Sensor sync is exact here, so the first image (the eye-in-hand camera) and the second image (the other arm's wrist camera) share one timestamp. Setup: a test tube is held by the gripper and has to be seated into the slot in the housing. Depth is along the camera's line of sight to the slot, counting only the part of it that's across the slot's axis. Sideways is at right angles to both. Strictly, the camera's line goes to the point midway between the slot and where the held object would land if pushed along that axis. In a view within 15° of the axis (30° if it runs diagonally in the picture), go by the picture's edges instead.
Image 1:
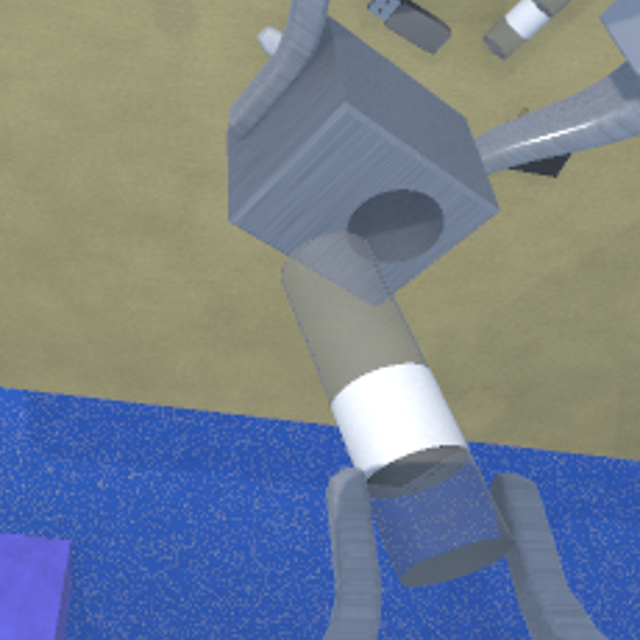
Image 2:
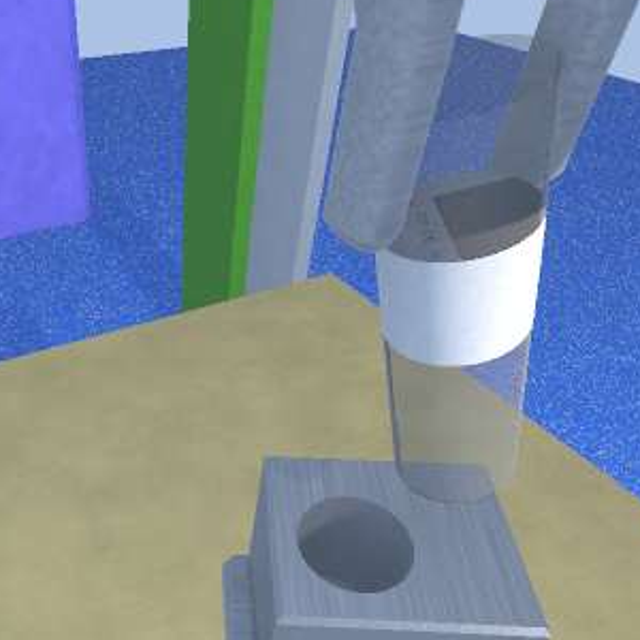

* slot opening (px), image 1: [395, 227]
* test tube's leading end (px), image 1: [323, 260]
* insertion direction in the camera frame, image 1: [0.04, -0.71, 0.70]
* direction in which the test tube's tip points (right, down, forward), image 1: [-0.22, -0.78, 0.58]
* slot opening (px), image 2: [354, 541]
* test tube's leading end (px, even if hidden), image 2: [452, 462]
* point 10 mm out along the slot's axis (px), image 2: [368, 503]
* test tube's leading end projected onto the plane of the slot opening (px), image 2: [429, 510]
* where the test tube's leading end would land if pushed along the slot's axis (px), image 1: [317, 218]

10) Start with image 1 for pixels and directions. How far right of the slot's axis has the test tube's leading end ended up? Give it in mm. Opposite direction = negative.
-14

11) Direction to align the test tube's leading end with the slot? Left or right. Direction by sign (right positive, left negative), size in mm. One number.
14

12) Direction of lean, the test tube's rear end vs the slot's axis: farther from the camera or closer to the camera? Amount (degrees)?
farther, 13 degrees

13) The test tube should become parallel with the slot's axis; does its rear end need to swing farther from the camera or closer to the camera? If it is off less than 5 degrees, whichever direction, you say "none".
closer

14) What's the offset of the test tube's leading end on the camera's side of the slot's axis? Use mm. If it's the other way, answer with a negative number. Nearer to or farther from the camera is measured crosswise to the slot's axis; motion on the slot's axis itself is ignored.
6

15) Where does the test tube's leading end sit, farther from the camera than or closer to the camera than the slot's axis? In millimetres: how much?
closer, 6 mm

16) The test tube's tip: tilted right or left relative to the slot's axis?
left
